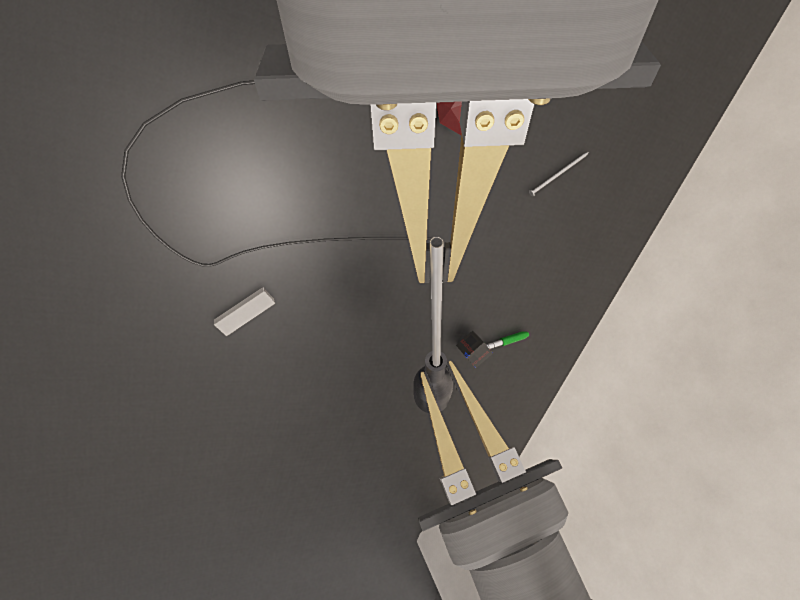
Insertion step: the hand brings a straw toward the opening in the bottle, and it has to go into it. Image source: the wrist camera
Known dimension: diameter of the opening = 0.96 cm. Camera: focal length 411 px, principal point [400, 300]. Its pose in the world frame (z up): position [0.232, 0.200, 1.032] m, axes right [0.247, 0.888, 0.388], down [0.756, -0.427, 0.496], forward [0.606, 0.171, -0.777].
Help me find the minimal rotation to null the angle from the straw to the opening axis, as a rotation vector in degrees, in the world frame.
[-1, 1, -2]

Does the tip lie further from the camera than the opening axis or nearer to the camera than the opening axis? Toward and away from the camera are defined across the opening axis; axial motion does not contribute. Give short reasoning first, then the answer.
Tip at [436, 362], opening at [436, 360]
Gap along the axis ≈ 1.5 mm
Pushed straight in, it lands at [436, 363]
Its miss has a component of 2.6 px nearer to the camera
Scale that way ≈ 1.4 px/mm
Offset = 2.6 / 1.4 = 1.9 mm
Answer: nearer

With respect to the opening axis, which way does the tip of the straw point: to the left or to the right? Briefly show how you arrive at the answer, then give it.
Tip at [436, 362]
50 mm back along its center line: [436, 336]
If it were straight, that would be at [439, 336]
The difference has a component of 3.2 px to the left
At about 1.75 px/mm, that's 3.2 / 1.75 = 1.8 mm
Its rear end leans asin(1.8 / 50) = 2° that way, so its tip points to the right
Answer: right

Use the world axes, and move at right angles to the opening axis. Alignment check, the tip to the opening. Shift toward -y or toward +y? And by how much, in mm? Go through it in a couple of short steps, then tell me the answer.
Move to the right ≈ -0.4 mm, along [0.27, 0.81, 0.53]
Move further from the camera ≈ 1.9 mm, along [-0.37, 0.59, -0.72]
y: -0.4 × 0.81 + 1.9 × 0.59 = 0.8 mm
Answer: +y, 0.8 mm

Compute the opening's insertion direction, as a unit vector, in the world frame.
[0.89, 0.00, -0.46]

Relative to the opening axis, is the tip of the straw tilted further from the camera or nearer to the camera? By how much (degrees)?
0°
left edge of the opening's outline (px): [429, 359]
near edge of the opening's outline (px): [435, 367]
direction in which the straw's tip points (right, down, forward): [0.08, 0.44, 0.89]
